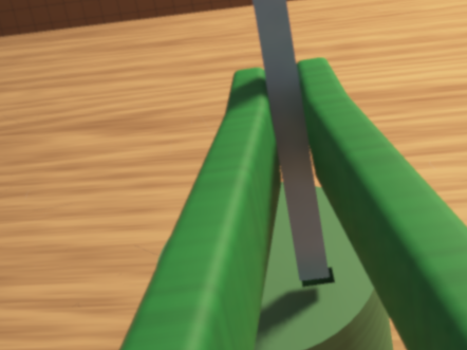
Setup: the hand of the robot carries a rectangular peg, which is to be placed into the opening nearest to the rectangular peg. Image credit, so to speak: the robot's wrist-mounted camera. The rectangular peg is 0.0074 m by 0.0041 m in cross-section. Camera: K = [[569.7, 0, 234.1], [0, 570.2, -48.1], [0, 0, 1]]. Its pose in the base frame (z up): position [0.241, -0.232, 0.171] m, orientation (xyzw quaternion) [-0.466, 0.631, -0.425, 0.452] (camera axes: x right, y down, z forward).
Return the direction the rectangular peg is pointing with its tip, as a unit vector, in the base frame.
[-0.03, 0.01, -1.00]
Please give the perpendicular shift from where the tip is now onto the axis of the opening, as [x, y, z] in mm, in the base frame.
[2.9, -1.2, 0.0]
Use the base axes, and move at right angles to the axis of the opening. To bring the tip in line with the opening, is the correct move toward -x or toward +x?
+x
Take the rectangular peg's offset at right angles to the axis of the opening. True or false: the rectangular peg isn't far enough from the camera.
True
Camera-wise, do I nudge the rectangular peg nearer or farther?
farther
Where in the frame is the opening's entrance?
(317, 276)
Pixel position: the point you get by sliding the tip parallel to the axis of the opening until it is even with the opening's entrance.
(315, 287)
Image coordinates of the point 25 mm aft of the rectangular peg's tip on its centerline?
(299, 184)
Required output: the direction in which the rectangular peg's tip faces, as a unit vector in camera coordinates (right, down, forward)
[0.17, 0.97, 0.20]
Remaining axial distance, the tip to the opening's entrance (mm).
4 mm
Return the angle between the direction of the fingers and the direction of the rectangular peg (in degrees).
95°
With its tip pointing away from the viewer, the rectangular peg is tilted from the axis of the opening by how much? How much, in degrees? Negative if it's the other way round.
-2
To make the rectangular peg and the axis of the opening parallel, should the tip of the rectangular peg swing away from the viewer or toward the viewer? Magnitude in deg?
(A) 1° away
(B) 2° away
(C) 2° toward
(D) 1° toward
B
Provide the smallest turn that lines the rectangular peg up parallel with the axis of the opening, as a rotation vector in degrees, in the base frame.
[-1, -2, 0]
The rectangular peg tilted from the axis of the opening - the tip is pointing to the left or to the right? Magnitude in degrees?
left, 1°
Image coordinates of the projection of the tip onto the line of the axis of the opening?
(314, 263)
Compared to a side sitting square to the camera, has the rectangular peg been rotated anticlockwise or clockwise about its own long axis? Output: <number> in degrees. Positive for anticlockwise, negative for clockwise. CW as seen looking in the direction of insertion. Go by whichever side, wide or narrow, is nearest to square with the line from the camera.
0
